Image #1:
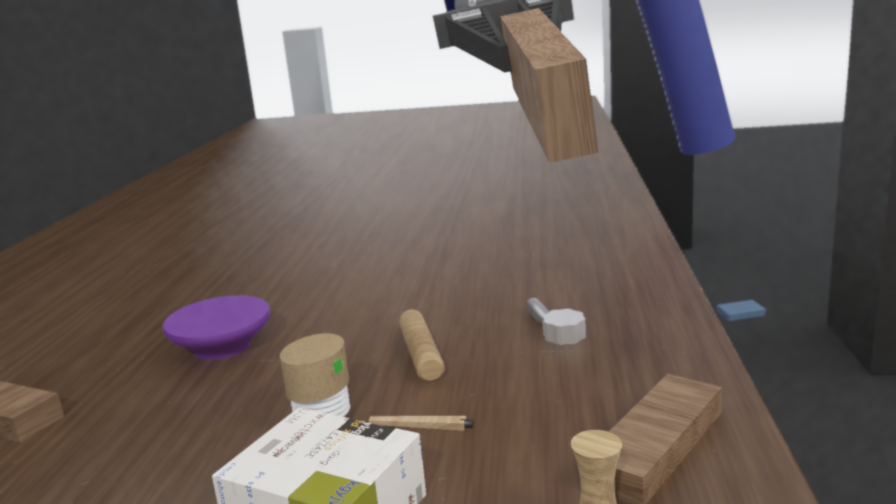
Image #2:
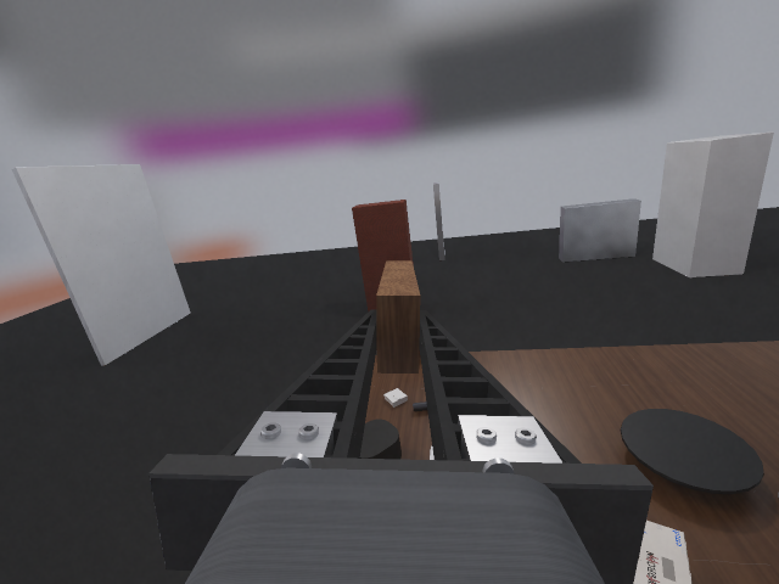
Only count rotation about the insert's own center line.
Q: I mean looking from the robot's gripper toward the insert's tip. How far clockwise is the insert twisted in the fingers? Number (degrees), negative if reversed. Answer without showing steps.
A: 0

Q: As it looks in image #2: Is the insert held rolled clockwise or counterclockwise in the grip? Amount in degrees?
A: 0°
